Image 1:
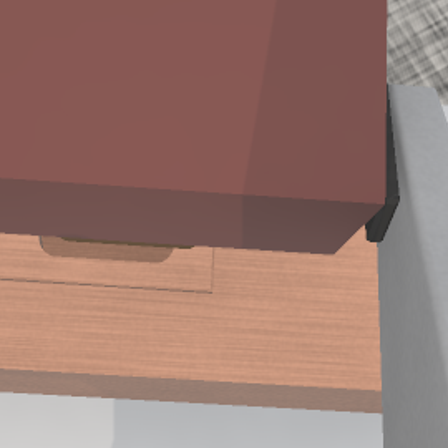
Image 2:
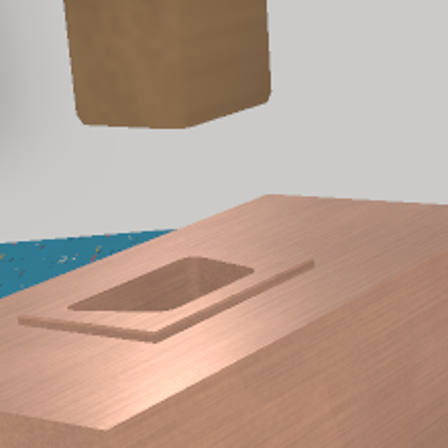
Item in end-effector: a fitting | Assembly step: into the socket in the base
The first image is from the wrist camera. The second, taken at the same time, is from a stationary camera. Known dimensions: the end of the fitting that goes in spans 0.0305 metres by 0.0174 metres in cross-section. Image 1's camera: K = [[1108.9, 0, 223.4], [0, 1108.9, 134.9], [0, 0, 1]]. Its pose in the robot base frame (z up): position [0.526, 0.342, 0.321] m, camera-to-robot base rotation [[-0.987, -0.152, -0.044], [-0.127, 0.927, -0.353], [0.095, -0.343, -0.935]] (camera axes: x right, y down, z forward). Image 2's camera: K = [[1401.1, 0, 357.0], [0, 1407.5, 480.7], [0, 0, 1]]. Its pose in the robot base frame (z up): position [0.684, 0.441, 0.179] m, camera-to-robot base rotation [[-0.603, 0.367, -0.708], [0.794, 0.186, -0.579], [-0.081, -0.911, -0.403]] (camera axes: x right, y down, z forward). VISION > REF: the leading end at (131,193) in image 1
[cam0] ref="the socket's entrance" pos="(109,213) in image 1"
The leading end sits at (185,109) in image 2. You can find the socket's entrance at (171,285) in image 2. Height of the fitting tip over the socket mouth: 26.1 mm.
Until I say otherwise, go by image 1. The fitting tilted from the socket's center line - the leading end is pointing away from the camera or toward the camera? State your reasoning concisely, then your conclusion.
Leading end at (131,193)
50 mm back along its center line: (133,99)
If it were straight, that would be at (138,72)
The difference has a component of 26.9 px toward the camera
At about 7.7 px/mm, that's 26.9 / 7.7 = 3.5 mm
Its back end leans asin(3.5 / 50) = 4° that way, so its leading end points away from the camera
So: away

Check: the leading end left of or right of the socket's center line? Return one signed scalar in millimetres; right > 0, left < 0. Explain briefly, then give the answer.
Leading end at (131,193), socket at (109,213)
Gap along the axis ≈ 26.1 mm
Pushed straight in, it lands at (129,235)
Its miss has a component of 20.7 px right
Scale that way ≈ 5.43 px/mm
Offset = 20.7 / 5.43 = 3.8 mm
So: 3.8

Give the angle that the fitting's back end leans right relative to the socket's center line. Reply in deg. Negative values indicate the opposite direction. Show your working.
Leading end at (131,193)
50 mm back along its center line: (133,99)
If it were straight, that would be at (138,72)
The difference has a component of 5.1 px left
At about 8.36 px/mm, that's 5.1 / 8.36 = 0.6 mm
Its back end leans asin(0.6 / 50) = 1° that way, so its leading end points right
So: -1

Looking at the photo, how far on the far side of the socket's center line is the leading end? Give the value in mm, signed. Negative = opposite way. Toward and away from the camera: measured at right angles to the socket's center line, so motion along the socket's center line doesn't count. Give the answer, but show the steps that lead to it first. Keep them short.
Image 1: leading end at (131,193), socket at (109,213)
Image 2: leading end at (185,109), socket at (171,285)
Let g be the gap along the axis, d the offset away from image 1's camera, and s the offset to the right in image 1
s ≈ 3.8 mm
In image 1 it looks 3.1 mm out along the axis: 0.28 g + 0.96 d - 0.03 s = 3.1
In image 2 it looks 25.3 mm out along the axis: 0.97 g + 0.16 d + 0.2 s = 25.3
Solving: g = 26.0 mm, d = -4.2 mm
So: -4.2
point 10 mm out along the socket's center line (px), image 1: (109,197)
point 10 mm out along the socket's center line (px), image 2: (162,221)
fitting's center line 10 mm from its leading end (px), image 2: (179,39)
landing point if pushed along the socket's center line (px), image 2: (206,280)

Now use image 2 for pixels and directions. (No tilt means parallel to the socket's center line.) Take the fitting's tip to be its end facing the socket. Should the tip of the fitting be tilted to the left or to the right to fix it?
The tip should be tilted to the right.
